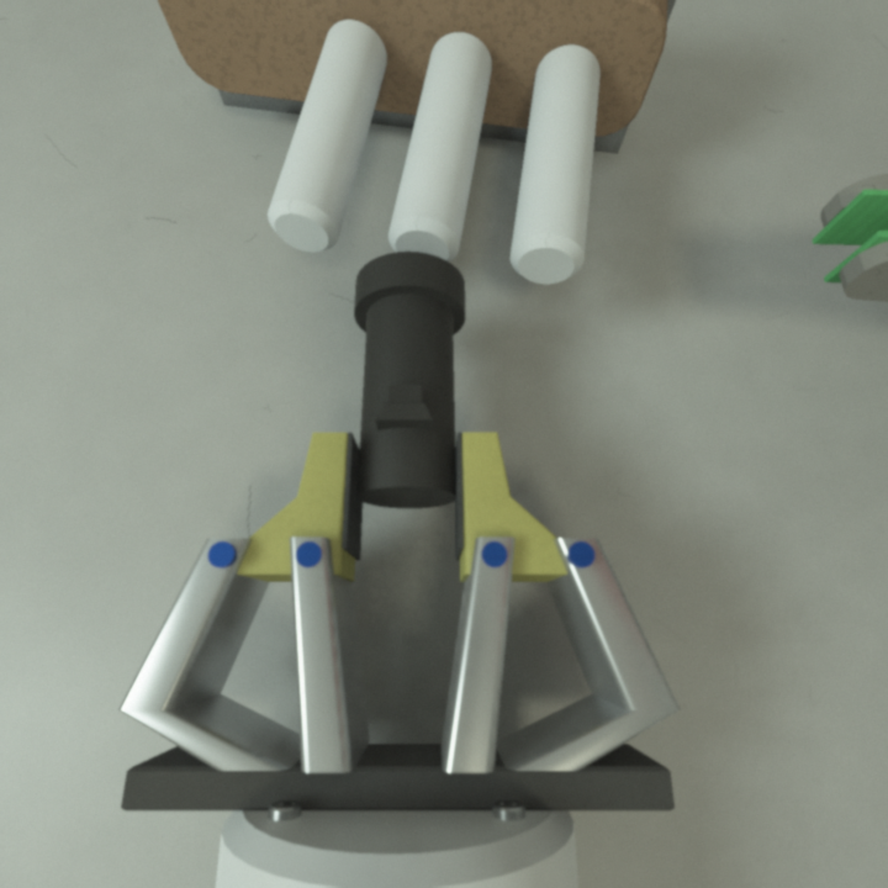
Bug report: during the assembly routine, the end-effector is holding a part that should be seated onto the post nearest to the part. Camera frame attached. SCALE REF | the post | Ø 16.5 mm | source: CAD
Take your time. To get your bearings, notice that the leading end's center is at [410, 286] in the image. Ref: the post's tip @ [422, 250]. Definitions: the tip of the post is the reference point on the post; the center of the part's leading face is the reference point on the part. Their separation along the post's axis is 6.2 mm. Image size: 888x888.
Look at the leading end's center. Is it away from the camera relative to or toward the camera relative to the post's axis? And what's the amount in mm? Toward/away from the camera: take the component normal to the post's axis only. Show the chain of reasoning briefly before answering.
Leading end at [410, 286], post at [422, 250]
Gap along the axis ≈ 6.2 mm
Pushed straight on, it lands at [415, 264]
Its miss has a component of 15.4 px away from the camera
Scale that way ≈ 2.76 px/mm
Offset = 15.4 / 2.76 = 5.6 mm
Answer: 5.6 mm away
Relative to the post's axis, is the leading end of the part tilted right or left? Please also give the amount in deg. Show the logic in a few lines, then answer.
Leading end at [410, 286]
50 mm back along its center line: [407, 495]
If it were straight, that would be at [367, 490]
The difference has a component of 39.8 px right
At about 4.91 px/mm, that's 39.8 / 4.91 = 8.1 mm
Its tail end leans asin(8.1 / 50) = 9° that way, so its leading end points left
Answer: 9° left
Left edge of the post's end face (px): [395, 243]
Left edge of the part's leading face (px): [355, 280]
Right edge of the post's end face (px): [448, 256]
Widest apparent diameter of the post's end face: 55 px
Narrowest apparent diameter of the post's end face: 36 px
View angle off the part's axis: 55°
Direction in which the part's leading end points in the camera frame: [0.00, -0.95, 0.32]
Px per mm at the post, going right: 4.4
